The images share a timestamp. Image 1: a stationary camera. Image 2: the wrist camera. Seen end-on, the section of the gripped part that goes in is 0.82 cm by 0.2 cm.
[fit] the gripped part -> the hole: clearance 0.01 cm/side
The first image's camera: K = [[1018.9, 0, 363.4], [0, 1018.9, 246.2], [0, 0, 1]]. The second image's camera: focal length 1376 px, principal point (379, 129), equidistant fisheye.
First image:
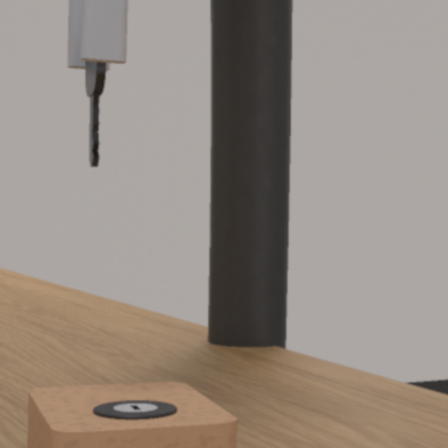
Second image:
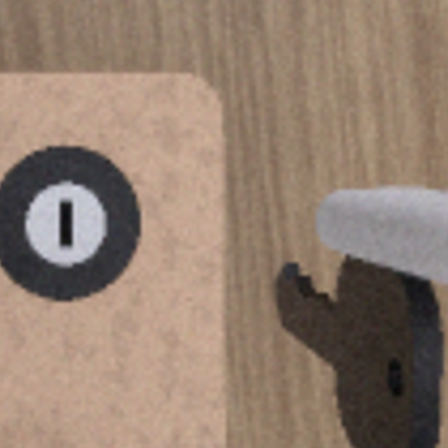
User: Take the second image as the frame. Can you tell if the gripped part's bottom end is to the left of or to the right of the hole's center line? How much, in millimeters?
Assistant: 15 mm right
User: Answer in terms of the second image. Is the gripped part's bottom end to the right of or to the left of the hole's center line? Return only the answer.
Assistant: right
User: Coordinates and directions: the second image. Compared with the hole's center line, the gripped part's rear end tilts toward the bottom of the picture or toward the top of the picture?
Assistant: down
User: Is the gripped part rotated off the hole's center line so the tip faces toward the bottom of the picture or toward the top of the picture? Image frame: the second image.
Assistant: up
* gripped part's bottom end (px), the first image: (94, 166)
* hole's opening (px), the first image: (135, 407)
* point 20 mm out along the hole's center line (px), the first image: (136, 347)
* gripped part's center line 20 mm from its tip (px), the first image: (95, 104)
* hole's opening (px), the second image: (66, 224)
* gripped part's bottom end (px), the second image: (283, 289)
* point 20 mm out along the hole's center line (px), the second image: (84, 239)
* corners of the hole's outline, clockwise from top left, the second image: (59, 200), (71, 199), (72, 248), (60, 248)
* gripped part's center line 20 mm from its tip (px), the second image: (338, 327)
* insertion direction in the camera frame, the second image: [-0.37, -0.05, 0.93]
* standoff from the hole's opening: 79 mm
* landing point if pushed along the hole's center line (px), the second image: (148, 216)
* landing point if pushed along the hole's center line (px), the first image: (89, 410)
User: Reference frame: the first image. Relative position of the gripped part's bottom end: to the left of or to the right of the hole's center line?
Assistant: left
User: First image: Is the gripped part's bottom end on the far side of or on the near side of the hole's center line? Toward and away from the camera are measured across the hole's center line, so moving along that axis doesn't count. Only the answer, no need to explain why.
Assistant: near side
